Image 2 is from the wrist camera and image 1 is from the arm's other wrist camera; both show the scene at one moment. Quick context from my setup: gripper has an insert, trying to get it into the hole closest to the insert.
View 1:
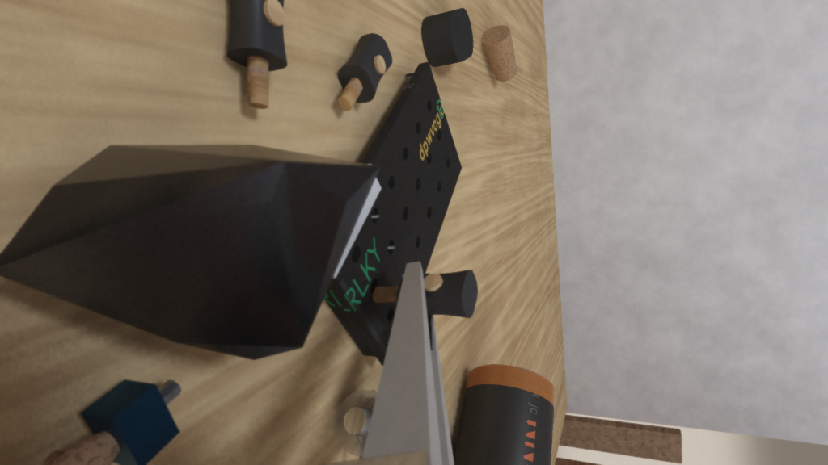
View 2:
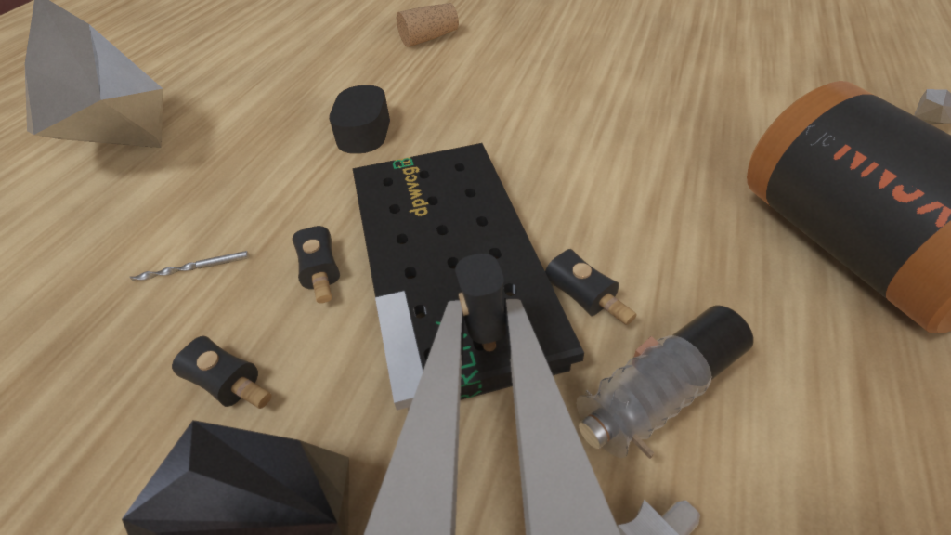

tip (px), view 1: x=376, y=294
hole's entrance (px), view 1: x=374, y=286
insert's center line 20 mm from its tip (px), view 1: x=421, y=293
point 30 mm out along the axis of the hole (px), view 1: x=445, y=287
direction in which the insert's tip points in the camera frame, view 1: [-0.89, 0.07, 0.45]
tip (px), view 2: x=488, y=344
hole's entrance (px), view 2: x=479, y=343
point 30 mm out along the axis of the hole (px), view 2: x=475, y=290
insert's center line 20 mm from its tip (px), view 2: x=484, y=311
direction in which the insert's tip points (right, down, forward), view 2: [0.10, 0.67, 0.74]
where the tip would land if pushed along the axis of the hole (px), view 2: x=489, y=344
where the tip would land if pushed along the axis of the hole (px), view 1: x=375, y=294

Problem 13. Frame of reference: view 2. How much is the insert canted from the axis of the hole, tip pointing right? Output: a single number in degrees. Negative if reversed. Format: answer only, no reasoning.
3

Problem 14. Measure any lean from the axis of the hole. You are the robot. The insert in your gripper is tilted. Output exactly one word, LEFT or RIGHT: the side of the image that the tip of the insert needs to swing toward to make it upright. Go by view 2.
LEFT

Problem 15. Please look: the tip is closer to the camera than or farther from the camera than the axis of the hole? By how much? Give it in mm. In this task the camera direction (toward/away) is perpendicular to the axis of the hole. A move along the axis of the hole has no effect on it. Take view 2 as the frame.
1 mm closer

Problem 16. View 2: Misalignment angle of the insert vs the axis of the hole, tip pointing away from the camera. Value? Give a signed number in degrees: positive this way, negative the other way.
1

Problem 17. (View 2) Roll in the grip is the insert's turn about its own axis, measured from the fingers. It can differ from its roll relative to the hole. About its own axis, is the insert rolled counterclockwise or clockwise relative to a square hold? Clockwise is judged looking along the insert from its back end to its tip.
counterclockwise

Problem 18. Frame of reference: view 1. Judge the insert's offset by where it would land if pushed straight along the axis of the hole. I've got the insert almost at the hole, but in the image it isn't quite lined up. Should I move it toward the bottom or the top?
top
